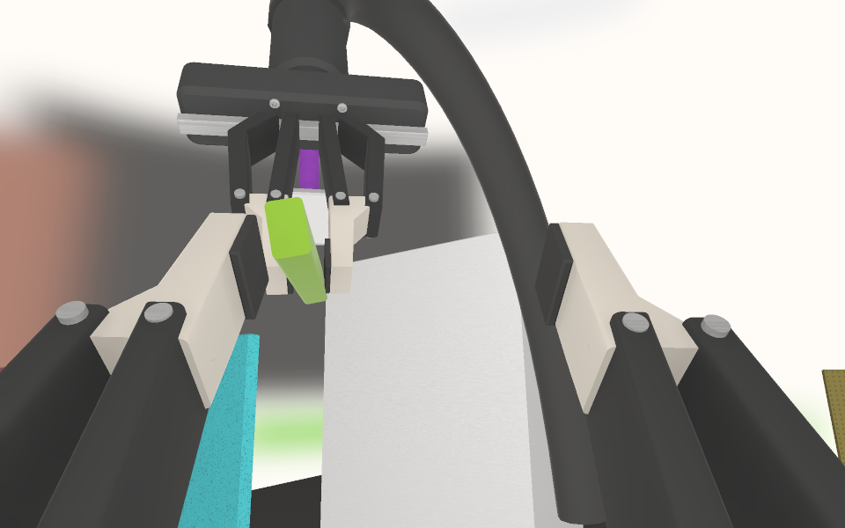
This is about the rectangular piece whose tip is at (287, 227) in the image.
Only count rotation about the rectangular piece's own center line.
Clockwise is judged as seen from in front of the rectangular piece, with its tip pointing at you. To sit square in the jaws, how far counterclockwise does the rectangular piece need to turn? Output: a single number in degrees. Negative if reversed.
-9
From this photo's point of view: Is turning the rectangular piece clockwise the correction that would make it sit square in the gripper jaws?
Yes
